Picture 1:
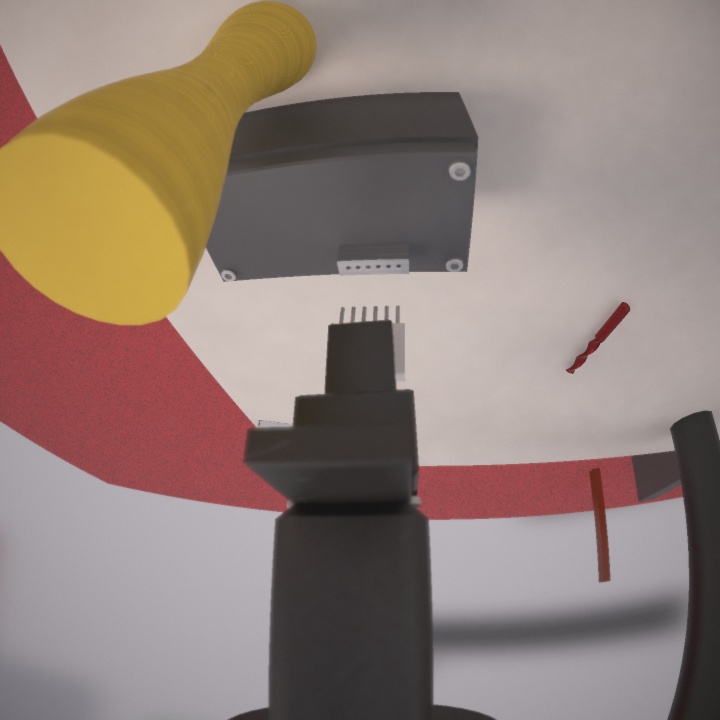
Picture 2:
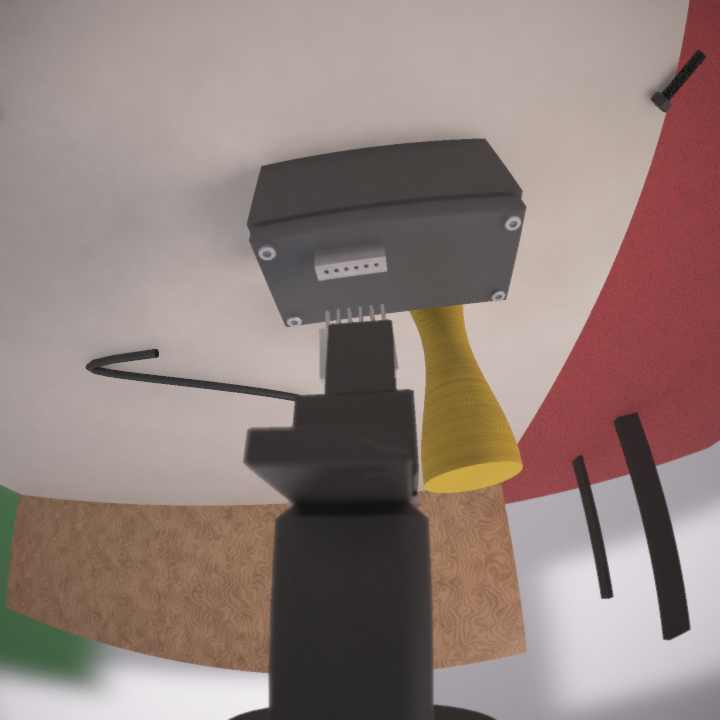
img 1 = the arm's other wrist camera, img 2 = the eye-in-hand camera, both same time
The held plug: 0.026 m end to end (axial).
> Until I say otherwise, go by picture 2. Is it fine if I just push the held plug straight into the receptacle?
Yes. It's lined up and straight, so guide it straight in.
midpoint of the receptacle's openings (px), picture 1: (373, 267)
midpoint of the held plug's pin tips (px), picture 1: (370, 307)
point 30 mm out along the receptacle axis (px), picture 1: (368, 337)
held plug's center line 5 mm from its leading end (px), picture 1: (369, 319)
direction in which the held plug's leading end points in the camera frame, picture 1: [0.07, -0.84, 0.54]
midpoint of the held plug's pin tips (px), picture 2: (354, 308)
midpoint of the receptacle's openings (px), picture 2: (351, 268)
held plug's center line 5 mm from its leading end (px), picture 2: (355, 320)
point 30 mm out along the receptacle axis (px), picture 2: (356, 337)
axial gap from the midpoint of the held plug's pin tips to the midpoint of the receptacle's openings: 18.5 mm
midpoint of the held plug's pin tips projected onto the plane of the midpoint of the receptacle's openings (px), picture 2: (351, 268)
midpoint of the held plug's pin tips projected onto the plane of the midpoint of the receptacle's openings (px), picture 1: (373, 267)
